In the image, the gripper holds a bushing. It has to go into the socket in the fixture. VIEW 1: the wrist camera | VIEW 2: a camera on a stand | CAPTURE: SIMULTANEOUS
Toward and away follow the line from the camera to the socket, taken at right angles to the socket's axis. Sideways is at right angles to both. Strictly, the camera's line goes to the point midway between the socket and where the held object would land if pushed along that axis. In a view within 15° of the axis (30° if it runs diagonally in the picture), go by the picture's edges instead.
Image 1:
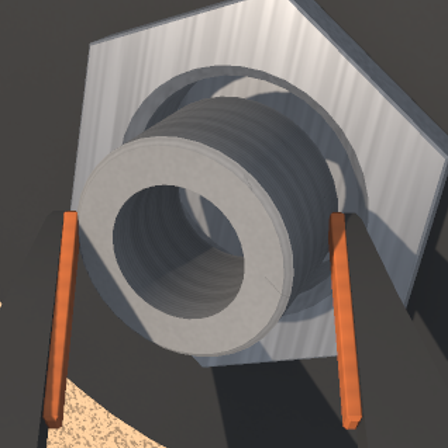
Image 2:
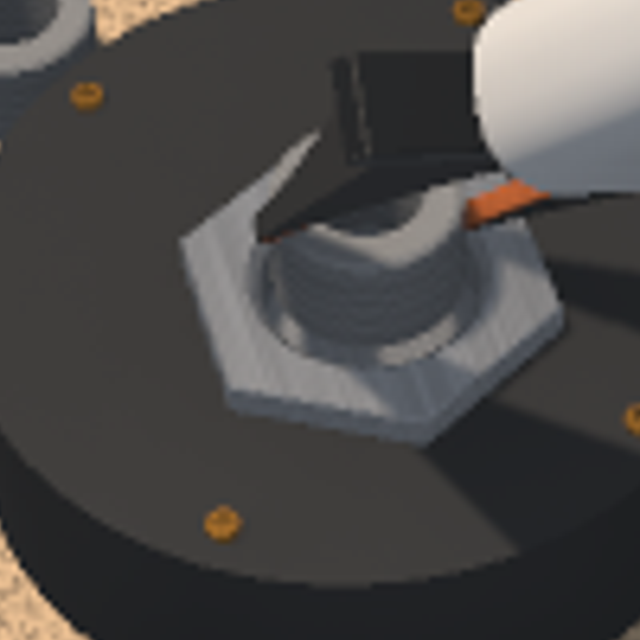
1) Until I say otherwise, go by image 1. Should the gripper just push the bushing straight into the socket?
Yes. It's lined up and straight, so slide it straight in.

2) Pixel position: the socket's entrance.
(236, 196)

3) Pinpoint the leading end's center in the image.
(236, 198)

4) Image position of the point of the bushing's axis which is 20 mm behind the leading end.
(178, 252)

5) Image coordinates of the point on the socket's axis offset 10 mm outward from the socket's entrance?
(209, 221)

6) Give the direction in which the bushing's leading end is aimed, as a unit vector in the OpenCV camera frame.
[0.39, -0.33, 0.86]

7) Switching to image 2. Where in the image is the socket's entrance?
(369, 272)

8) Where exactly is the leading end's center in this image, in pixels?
(369, 272)

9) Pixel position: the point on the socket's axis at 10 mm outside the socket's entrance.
(367, 233)

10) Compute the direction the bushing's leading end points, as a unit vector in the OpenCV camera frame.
[0.00, 0.70, 0.72]

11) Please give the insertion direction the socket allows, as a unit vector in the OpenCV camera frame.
[0.01, 0.70, 0.72]

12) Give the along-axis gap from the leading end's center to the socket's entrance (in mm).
0.2 mm

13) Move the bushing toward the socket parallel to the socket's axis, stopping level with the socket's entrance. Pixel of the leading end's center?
(369, 273)

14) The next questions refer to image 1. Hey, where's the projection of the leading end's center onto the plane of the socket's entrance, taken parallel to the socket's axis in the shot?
(236, 198)
